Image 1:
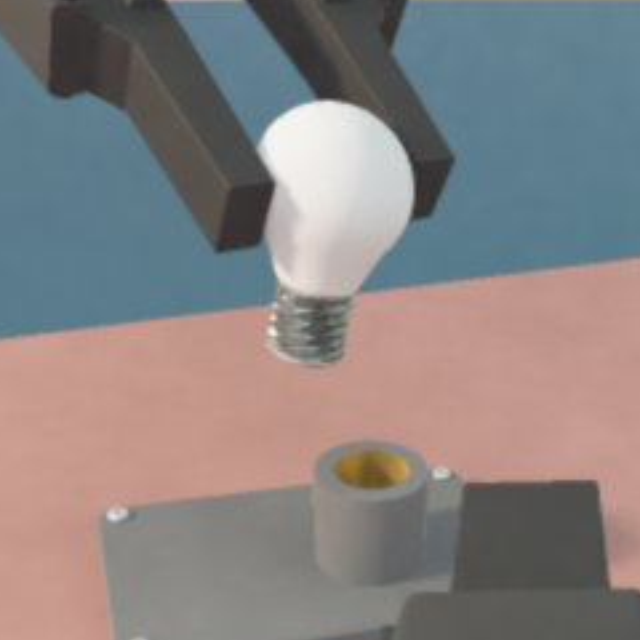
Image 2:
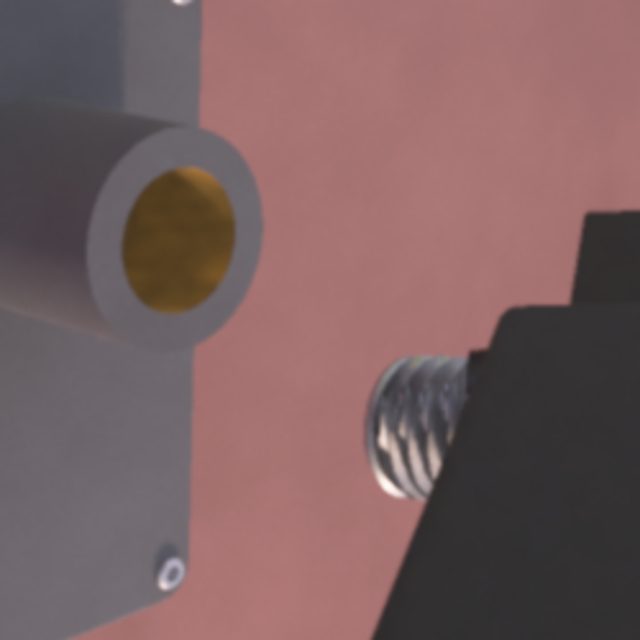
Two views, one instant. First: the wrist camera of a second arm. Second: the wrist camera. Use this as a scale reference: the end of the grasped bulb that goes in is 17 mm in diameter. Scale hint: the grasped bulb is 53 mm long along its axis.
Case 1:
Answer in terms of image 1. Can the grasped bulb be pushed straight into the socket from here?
Not yet. Tilt the grasped bulb's rear end 10° to the left, pivoting on its leading end. Shift the grasped bulb 14.8 mm to the right and 5.5 mm away from the viewer. Then push it straight in.
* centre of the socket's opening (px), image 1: (371, 469)
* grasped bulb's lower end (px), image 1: (305, 351)
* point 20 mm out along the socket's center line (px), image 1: (372, 396)
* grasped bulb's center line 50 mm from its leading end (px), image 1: (344, 121)
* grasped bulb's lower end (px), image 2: (405, 426)
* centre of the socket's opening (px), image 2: (181, 241)
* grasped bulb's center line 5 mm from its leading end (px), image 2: (441, 428)
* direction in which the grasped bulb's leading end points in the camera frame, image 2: [-0.90, -0.05, 0.44]
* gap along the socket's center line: 33.8 mm
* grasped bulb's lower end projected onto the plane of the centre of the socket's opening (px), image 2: (190, 362)
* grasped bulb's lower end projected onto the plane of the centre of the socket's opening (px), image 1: (308, 481)
